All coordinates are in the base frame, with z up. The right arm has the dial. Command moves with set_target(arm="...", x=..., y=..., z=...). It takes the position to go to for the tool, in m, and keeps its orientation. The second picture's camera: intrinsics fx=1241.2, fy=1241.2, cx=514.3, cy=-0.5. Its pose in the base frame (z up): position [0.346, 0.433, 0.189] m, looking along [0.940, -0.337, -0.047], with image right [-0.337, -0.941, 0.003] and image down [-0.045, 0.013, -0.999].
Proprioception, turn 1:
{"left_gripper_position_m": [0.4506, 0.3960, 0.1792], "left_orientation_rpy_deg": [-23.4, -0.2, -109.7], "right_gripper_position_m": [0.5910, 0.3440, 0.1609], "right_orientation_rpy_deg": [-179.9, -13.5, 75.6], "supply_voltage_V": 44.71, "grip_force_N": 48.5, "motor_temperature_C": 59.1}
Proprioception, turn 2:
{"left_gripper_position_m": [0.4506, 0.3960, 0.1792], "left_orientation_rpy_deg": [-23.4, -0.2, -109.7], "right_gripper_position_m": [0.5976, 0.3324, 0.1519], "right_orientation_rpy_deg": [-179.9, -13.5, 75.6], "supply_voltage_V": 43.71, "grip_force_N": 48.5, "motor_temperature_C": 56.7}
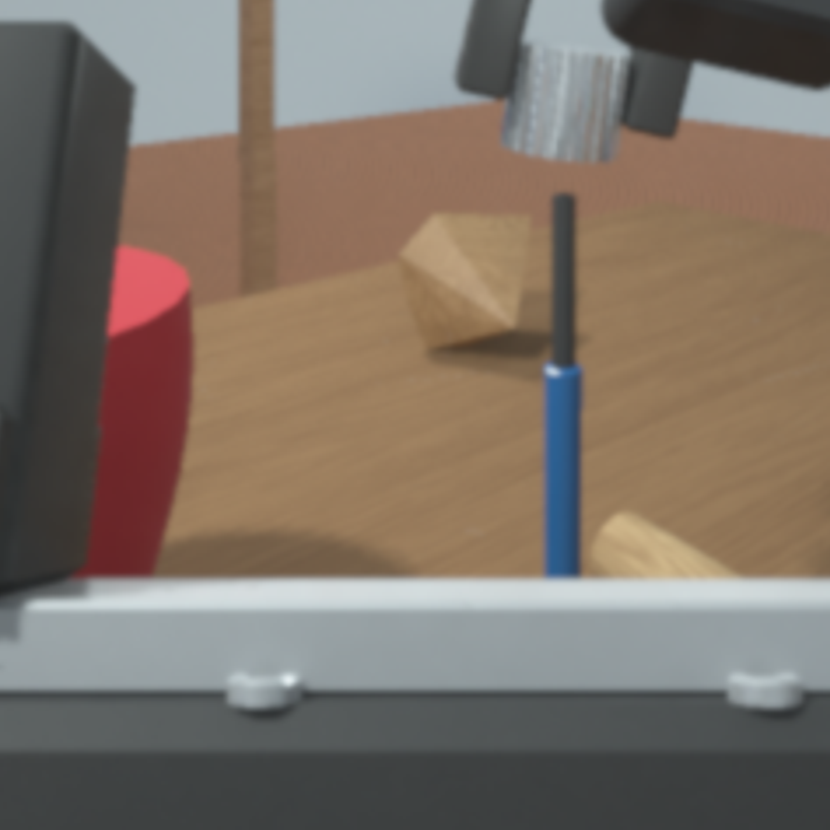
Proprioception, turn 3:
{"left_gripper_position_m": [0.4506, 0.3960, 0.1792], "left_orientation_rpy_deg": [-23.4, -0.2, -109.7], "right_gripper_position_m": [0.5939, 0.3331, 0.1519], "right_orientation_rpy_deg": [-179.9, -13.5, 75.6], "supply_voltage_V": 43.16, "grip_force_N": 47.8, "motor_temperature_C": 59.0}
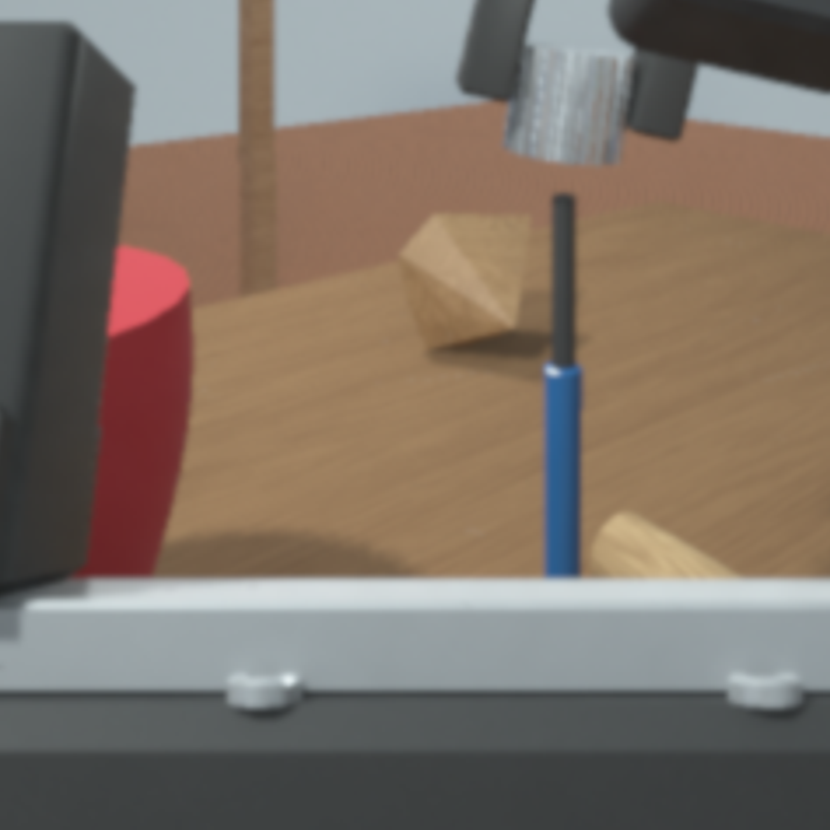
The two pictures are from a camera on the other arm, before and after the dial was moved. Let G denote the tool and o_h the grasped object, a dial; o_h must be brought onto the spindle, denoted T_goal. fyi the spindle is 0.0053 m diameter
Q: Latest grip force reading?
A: 47.8 N
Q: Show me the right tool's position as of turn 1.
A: [0.5910, 0.3440, 0.1609]
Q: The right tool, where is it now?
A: [0.5939, 0.3331, 0.1519]
